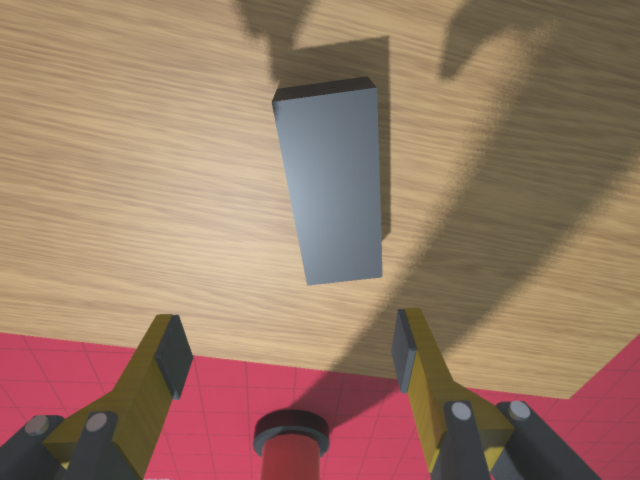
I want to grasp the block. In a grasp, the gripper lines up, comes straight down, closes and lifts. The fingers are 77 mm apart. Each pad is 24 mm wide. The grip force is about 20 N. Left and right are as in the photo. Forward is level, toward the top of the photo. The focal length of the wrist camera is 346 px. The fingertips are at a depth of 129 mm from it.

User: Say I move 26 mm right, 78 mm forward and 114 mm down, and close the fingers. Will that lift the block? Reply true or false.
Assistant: false

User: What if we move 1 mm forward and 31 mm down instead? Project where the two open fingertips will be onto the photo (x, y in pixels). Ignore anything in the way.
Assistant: [207, 280] and [380, 276]

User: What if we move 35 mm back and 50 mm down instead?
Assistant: [227, 307] and [368, 303]

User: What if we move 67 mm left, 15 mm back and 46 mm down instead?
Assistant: [85, 286] and [239, 282]

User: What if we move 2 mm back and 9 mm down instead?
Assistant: [194, 321] and [389, 316]

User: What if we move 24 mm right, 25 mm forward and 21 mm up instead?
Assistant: [231, 333] and [503, 325]

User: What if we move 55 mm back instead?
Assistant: [212, 417] and [379, 412]

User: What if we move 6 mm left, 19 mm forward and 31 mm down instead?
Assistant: [184, 246] and [370, 241]

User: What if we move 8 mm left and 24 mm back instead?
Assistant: [179, 377] and [366, 371]
